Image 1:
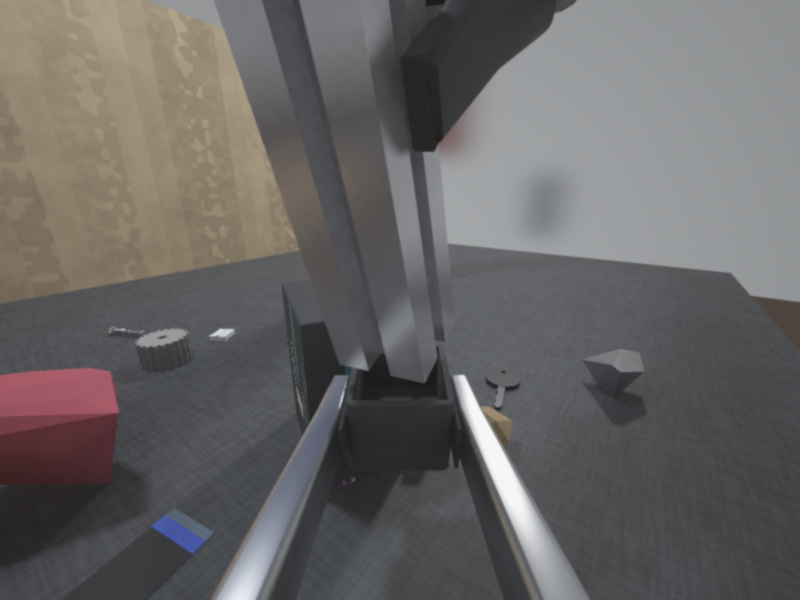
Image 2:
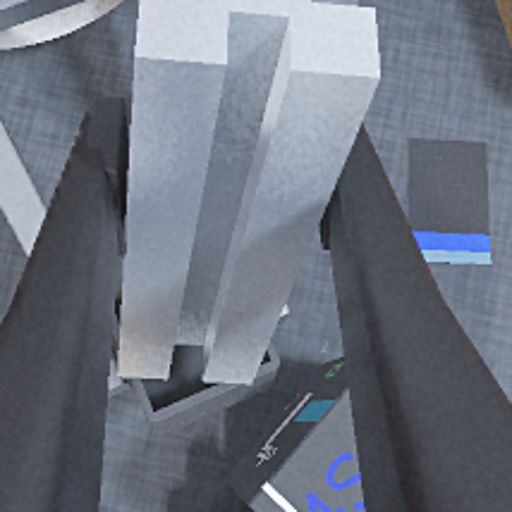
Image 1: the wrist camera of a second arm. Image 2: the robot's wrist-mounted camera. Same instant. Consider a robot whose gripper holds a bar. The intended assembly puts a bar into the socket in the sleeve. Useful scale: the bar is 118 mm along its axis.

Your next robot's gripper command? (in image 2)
Swing the bar's rear end 6 degrees left and 9 degrees down in the image, pivoting on its tip. Turn it 25 degrees counterclockwise, as seen from its rear end. Then push it straight in.
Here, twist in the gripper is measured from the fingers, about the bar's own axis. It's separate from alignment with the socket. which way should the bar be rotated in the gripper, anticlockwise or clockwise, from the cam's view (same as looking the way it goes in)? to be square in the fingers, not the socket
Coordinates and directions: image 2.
anticlockwise
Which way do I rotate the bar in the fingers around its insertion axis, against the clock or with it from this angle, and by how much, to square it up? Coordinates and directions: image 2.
Against the clock, 3°
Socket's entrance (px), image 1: (400, 369)
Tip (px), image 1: (399, 342)
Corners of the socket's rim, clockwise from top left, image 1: (361, 345), (438, 345), (448, 399), (351, 399)
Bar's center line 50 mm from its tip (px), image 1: (369, 196)
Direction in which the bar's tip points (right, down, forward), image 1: [0.16, 0.83, 0.53]
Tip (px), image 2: (188, 317)
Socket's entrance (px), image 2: (188, 327)
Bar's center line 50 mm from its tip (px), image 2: (208, 217)
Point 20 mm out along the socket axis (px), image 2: (186, 308)
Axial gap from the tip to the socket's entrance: 11.5 mm
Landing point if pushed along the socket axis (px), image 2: (189, 327)
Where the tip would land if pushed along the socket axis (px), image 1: (399, 369)
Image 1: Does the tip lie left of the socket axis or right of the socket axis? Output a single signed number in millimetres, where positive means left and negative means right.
+0.1
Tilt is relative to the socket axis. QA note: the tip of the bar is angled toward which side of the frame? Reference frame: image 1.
Right
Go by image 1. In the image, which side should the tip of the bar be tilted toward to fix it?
Left
